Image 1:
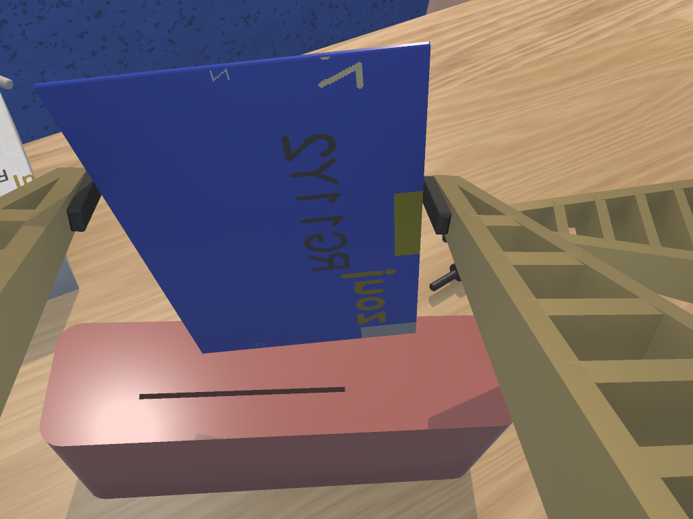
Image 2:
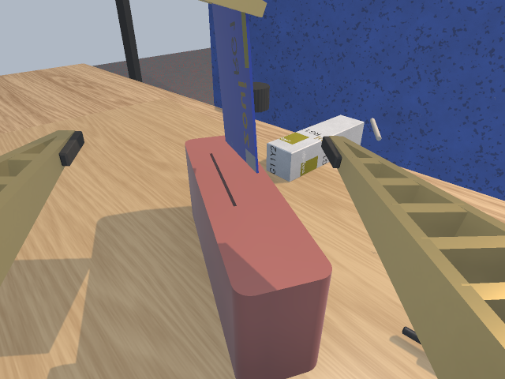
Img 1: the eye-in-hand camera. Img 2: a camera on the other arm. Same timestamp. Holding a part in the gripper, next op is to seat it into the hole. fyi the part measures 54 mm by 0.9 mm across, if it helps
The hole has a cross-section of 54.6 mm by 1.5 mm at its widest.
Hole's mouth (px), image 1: (244, 392)
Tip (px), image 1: (308, 342)
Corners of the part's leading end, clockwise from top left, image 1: (208, 350), (409, 330), (410, 333), (208, 353)
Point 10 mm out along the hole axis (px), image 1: (243, 377)
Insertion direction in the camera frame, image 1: [-0.11, 0.57, 0.81]
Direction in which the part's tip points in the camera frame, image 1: [0.07, 0.55, 0.83]
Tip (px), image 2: (239, 154)
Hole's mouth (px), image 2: (221, 176)
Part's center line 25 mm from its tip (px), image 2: (234, 95)
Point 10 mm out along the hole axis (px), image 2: (220, 158)
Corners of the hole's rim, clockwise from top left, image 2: (209, 154), (212, 153), (236, 204), (233, 205)
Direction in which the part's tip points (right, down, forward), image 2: [0.07, 0.93, 0.35]
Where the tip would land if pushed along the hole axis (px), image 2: (240, 191)
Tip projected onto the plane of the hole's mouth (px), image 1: (304, 373)

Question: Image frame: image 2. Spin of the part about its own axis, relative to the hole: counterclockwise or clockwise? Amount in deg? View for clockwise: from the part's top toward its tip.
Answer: 1 degree clockwise

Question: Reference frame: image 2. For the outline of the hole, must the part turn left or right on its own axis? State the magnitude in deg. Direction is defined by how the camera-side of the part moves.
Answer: 1 degree right

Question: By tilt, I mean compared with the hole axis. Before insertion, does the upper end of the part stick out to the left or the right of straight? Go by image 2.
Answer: left

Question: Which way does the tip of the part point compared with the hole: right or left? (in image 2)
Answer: Right

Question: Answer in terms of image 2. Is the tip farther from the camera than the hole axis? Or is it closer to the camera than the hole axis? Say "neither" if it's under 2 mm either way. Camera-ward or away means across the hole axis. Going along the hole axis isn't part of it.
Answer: Closer

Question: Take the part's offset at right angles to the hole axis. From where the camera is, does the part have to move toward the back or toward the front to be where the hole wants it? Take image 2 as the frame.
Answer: back

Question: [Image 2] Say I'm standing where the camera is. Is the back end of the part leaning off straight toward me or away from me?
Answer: Away

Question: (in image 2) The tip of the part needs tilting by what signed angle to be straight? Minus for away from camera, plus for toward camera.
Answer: -10°

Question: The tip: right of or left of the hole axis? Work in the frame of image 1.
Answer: Right

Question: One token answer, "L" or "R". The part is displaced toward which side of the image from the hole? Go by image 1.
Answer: R
